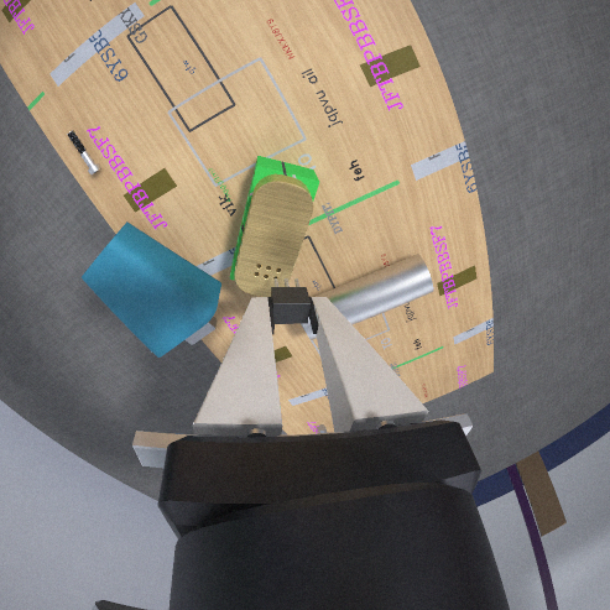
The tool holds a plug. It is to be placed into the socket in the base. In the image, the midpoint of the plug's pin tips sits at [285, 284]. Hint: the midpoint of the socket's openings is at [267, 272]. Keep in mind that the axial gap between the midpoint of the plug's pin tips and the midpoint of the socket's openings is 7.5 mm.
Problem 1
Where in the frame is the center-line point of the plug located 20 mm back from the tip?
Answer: [290, 308]

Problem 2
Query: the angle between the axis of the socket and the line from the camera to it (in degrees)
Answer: 32 degrees

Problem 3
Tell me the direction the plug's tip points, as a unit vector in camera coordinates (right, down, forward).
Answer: [0.00, -0.50, 0.87]

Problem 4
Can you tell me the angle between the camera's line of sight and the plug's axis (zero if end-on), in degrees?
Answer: 33 degrees

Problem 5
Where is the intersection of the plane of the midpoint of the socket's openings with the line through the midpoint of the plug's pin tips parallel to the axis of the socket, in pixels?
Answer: [285, 276]

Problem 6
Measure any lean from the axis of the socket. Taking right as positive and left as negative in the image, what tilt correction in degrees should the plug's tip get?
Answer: 3°

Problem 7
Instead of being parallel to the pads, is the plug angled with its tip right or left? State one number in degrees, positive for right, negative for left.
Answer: 0

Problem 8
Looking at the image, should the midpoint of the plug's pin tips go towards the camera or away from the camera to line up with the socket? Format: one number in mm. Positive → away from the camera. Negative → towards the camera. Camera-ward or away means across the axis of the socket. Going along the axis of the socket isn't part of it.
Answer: -2.5

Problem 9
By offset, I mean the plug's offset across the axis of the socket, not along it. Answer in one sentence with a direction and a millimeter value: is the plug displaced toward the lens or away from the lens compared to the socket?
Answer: It is displaced 2.5 mm away from the lens.

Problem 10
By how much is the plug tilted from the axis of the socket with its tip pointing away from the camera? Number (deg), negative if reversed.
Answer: 2

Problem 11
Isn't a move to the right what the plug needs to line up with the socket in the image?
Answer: No

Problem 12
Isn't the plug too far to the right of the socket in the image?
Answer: Yes

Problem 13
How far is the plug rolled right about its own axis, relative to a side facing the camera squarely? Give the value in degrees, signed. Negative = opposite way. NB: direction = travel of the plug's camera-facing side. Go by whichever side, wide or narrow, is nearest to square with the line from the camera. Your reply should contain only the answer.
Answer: 13

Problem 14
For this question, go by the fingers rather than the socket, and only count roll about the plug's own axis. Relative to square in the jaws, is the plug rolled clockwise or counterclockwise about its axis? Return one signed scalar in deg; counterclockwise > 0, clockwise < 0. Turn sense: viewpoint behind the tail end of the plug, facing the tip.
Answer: 0

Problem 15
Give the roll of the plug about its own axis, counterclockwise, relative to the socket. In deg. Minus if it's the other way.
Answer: 13
